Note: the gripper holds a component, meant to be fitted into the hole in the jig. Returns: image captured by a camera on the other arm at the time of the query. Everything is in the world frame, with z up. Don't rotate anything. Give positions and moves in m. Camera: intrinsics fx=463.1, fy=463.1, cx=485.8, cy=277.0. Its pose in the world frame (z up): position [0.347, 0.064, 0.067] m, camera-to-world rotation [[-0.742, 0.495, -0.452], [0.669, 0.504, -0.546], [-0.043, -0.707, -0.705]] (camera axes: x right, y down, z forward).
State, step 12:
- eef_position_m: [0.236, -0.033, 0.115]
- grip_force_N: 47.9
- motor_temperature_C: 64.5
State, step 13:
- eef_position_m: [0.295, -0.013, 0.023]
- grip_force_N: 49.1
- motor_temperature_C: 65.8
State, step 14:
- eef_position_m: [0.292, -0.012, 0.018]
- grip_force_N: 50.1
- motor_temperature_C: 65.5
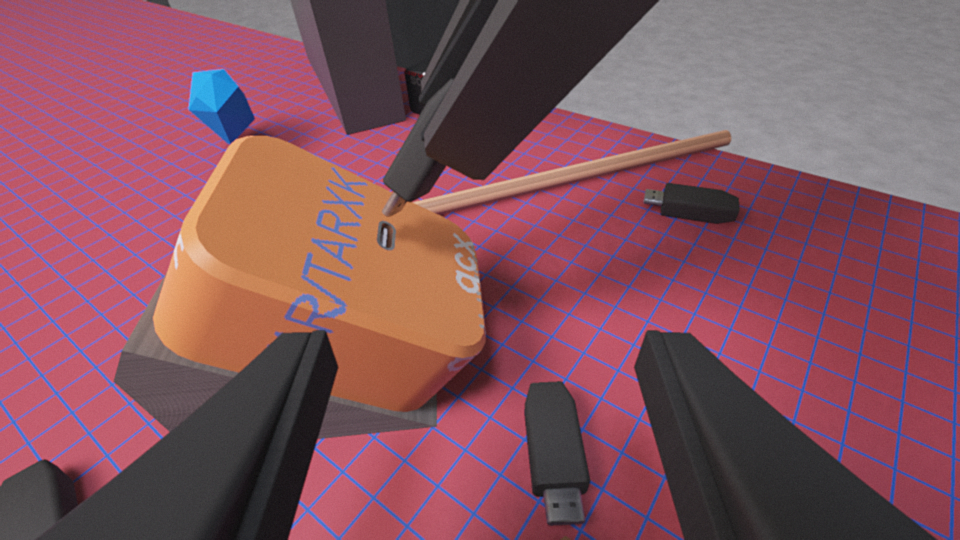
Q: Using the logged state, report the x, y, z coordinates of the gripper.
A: [0.292, -0.012, 0.018]
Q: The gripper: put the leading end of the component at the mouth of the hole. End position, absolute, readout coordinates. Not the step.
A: [0.295, -0.012, 0.012]
